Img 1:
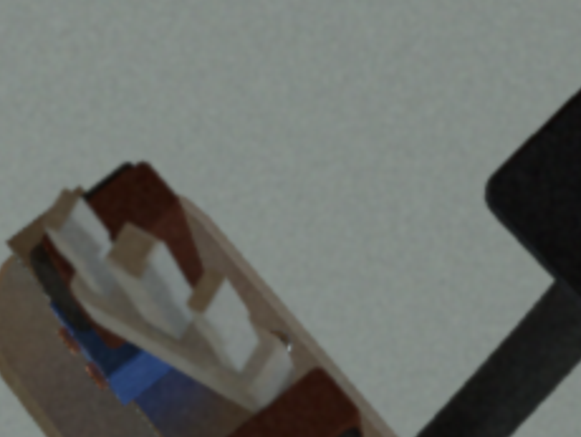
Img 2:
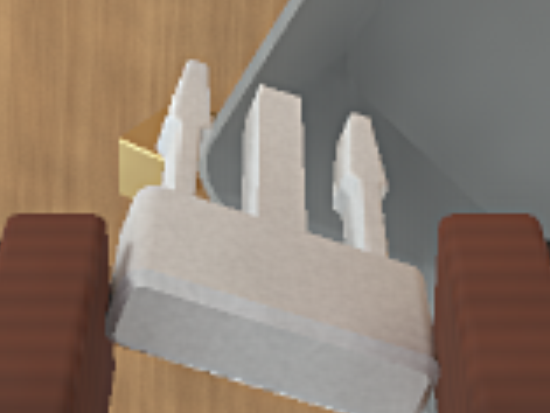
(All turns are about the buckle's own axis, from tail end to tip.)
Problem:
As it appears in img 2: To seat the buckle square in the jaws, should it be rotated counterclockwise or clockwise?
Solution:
counterclockwise
